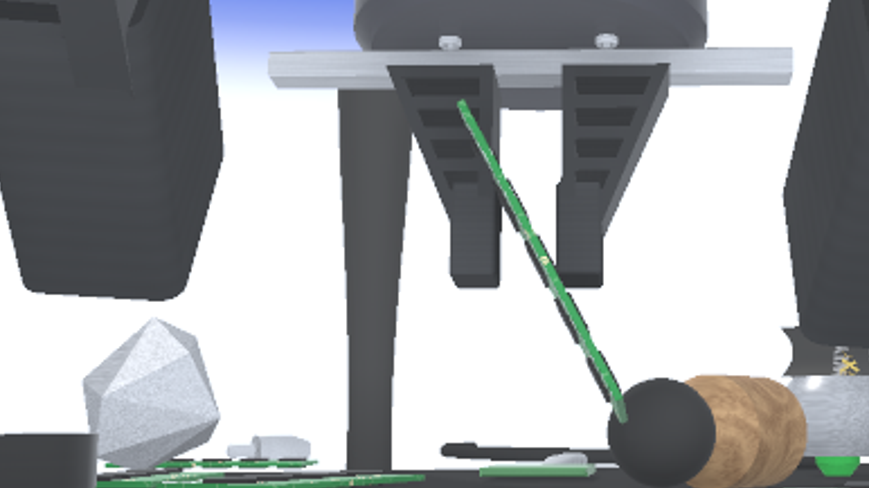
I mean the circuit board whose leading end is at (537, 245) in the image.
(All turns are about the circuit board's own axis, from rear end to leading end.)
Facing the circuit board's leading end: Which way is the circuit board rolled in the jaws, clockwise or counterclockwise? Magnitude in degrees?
Counterclockwise, 27.9 degrees
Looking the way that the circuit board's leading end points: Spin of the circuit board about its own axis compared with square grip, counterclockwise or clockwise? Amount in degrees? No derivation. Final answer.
Clockwise, 27.9 degrees
